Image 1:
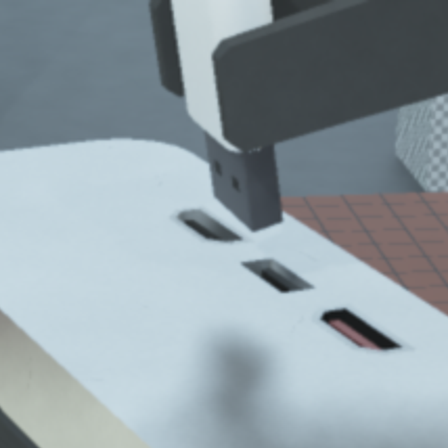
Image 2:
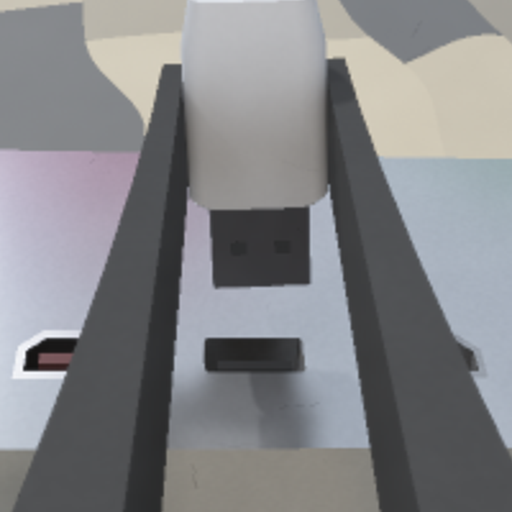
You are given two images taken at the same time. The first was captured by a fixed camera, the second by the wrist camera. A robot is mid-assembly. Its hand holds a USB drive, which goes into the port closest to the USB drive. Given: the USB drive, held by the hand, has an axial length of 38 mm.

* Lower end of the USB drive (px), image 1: [248, 210]
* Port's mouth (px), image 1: [276, 275]
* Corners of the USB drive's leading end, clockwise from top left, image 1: [212, 197], [244, 187], [284, 223], [252, 234]
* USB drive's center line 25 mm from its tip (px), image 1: [223, 27]
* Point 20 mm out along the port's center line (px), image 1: [283, 124]
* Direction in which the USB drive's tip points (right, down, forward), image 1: [0.15, 0.81, 0.57]
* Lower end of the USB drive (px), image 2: [261, 276]
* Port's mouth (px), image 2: [254, 354]
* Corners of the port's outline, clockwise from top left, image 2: [204, 337], [302, 338], [305, 372], [204, 372]
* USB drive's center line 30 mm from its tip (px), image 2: [253, 55]
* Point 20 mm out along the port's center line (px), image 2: [265, 238]
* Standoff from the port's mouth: 9 mm
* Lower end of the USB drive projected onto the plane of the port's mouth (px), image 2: [257, 327]
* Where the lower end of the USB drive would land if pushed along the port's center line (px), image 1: [245, 278]
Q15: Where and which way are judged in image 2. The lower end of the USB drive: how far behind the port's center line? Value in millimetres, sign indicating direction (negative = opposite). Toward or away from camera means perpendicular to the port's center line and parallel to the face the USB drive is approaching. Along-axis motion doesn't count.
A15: 4
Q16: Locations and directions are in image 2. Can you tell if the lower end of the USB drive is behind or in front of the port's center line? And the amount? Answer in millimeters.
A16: Behind, 4 mm
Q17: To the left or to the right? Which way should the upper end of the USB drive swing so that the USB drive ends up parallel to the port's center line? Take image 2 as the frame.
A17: Right
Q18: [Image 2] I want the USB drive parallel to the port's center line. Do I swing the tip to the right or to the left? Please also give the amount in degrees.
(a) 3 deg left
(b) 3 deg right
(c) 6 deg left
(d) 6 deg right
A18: c
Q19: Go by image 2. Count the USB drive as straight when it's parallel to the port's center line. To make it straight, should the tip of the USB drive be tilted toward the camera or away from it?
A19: The tip should be tilted 12° away from the camera.
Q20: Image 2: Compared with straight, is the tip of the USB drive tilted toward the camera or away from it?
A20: The tip is tilted 12° toward the camera.
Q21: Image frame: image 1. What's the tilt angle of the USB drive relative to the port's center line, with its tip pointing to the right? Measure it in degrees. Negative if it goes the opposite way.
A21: 8
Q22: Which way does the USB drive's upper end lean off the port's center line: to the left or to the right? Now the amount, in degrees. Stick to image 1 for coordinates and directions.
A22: Left, 8 deg
